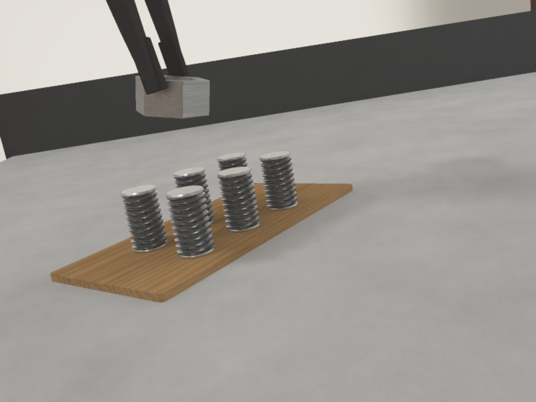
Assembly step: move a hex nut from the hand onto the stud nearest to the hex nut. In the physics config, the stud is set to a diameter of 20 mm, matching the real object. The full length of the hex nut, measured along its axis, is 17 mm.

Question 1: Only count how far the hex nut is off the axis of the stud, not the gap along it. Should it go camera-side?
Yes.
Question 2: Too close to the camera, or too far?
Too far.
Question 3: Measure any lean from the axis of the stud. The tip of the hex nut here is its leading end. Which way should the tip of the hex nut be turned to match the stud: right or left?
Right
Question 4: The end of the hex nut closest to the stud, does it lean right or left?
It leans left.
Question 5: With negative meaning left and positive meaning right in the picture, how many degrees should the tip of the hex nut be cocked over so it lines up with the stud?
11.0°
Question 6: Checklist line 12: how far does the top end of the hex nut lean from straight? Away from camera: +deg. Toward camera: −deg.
-3.8°
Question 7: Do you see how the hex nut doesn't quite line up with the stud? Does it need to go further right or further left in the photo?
It needs to go further left.
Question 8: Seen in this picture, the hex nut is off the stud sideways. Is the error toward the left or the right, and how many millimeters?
Toward the right, 1 mm
